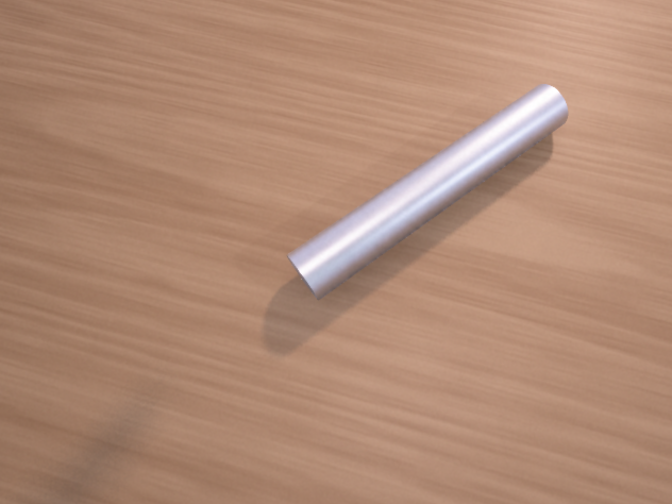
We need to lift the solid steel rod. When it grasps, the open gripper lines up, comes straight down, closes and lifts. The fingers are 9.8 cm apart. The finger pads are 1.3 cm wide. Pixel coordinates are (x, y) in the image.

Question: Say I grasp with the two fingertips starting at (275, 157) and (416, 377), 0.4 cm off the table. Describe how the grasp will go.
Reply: It's held firmly, and lifts cleanly.
